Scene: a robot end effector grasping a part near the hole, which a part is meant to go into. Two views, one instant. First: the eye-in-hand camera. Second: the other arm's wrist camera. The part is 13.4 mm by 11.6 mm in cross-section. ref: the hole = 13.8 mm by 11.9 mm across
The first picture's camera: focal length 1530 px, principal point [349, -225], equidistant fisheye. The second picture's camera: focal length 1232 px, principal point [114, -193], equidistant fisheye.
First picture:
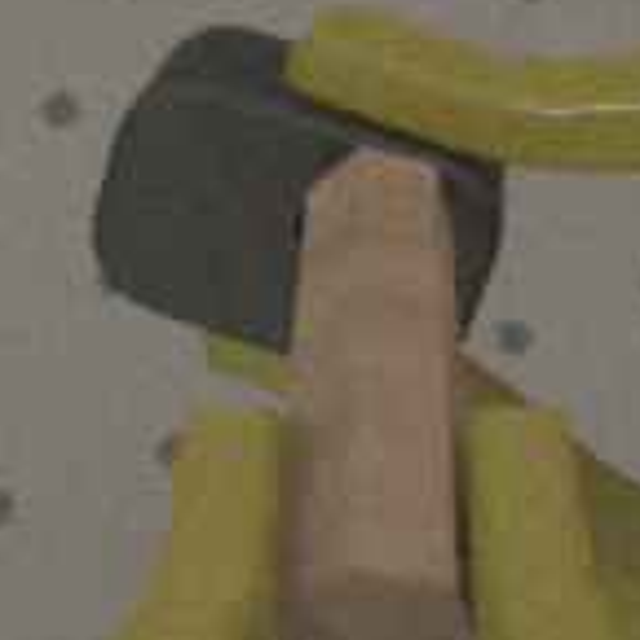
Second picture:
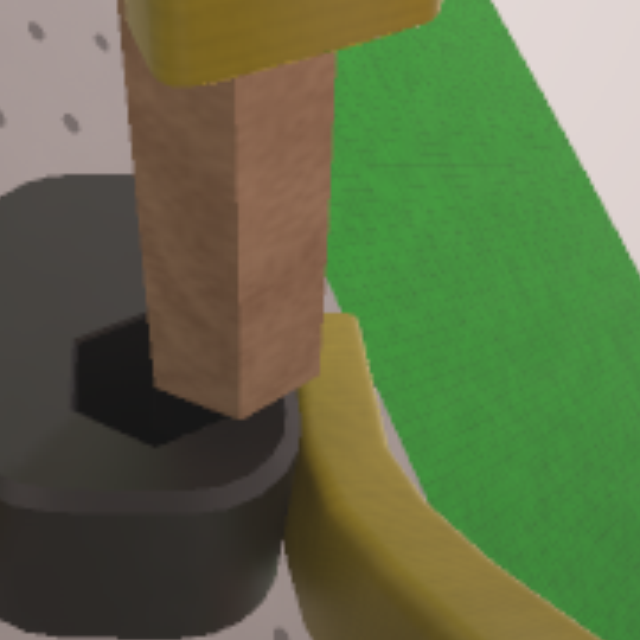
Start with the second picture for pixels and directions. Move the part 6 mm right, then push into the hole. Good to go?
No. That move goes the wrong way. Swing the part's tail end 4° right and 7° farther from the camera, pivoting on its tip. Shift the part 6 mm left. Then slide it straight in.

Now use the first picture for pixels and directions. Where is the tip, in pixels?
[379, 208]

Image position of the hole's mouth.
[365, 244]

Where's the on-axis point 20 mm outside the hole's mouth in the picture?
[339, 347]

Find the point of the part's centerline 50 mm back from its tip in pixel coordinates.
[375, 603]

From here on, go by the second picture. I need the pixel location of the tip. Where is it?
[234, 345]

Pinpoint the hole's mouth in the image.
[155, 374]

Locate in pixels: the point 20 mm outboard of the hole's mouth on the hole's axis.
[163, 167]

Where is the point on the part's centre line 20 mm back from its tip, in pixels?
[229, 153]

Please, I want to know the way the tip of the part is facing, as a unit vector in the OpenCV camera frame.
[0.08, 0.88, 0.47]

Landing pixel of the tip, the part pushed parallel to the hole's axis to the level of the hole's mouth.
[231, 374]

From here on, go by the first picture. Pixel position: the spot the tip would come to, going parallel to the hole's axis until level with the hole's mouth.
[383, 194]

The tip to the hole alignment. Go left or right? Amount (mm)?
0 mm
